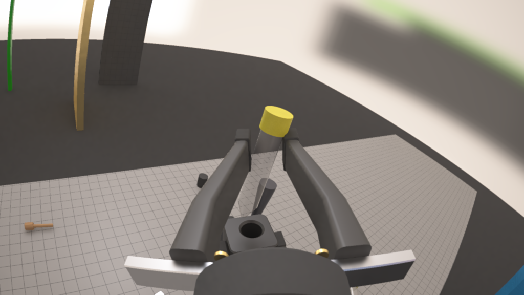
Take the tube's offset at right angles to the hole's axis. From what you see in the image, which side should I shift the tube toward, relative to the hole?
The right

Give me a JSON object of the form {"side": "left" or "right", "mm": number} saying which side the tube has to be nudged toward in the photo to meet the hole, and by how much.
{"side": "right", "mm": 7.5}

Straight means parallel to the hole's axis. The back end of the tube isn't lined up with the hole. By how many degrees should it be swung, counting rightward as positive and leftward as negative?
-12.3°

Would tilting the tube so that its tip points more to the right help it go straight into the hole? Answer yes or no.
yes

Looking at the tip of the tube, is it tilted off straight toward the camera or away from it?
Toward

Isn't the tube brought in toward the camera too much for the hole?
Yes
